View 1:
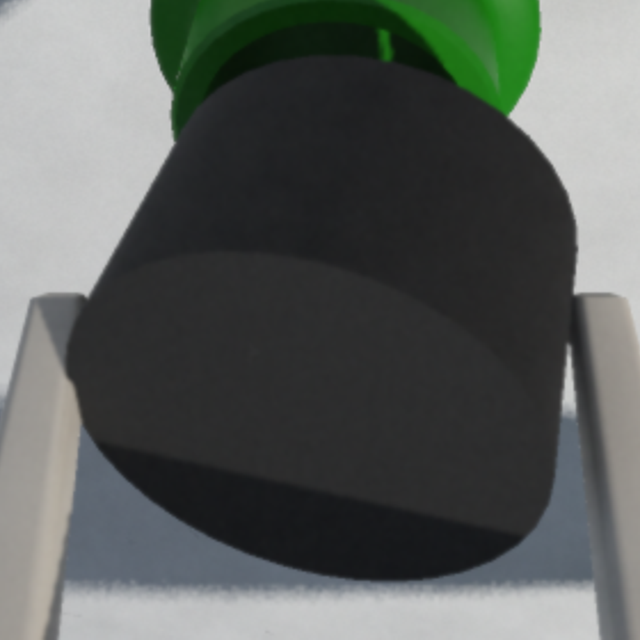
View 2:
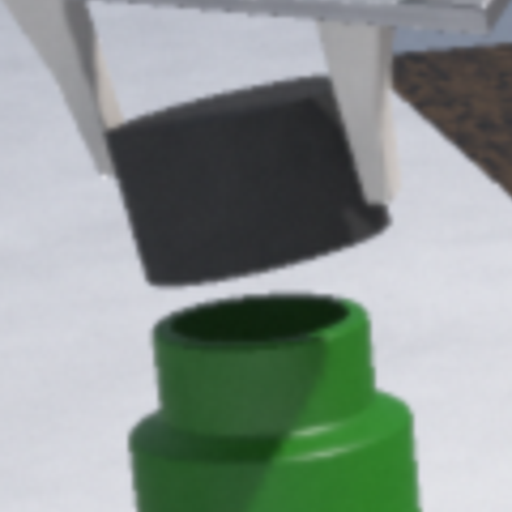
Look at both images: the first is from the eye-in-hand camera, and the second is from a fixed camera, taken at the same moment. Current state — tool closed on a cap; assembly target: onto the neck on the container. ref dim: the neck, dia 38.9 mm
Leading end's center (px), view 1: [366, 225]
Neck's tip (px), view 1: [335, 136]
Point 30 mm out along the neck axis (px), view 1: [318, 334]
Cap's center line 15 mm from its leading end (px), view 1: [333, 329]
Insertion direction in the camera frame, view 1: [0.06, -0.60, 0.80]
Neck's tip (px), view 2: [260, 318]
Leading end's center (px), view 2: [270, 252]
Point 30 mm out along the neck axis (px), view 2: [244, 158]
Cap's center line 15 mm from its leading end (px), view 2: [247, 172]
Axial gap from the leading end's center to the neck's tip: 13.1 mm
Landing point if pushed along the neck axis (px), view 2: [277, 322]
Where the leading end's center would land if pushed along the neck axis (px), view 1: [370, 147]

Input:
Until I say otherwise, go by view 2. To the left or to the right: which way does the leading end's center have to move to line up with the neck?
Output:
Left

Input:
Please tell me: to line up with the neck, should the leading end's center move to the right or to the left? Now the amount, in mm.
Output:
2.9 mm left

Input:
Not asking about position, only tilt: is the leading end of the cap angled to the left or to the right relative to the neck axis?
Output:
Right

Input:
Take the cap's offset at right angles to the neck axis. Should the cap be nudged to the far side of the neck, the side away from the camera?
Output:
Yes

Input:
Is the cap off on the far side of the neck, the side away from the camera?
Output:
No

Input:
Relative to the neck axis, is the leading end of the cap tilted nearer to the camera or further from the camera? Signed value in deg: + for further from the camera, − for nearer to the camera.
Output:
-5

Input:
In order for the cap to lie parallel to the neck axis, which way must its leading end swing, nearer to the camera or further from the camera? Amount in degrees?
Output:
5° further

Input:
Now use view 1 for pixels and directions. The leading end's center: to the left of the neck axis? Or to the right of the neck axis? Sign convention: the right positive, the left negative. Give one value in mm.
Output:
4.2

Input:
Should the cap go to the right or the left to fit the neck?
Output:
It should go to the left.
